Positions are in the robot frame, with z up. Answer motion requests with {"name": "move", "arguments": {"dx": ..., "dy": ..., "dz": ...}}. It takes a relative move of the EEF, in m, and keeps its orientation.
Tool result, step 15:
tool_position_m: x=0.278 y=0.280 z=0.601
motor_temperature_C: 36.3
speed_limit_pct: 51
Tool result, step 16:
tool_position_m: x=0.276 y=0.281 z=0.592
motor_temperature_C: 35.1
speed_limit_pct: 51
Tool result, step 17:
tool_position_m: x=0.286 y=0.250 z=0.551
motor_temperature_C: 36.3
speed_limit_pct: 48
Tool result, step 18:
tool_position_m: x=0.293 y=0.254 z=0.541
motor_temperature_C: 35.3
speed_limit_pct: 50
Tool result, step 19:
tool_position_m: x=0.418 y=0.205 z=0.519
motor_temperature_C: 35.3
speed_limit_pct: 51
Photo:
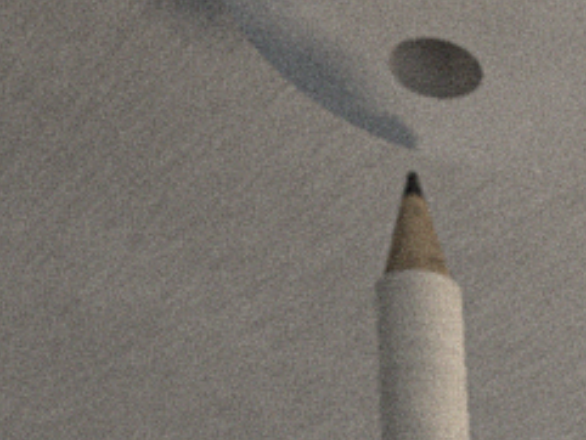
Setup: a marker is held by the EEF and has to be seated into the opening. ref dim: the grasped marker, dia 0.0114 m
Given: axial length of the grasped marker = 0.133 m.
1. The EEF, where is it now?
x=0.418 y=0.205 z=0.519
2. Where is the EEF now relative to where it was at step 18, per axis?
x=0.125 y=-0.049 z=-0.022
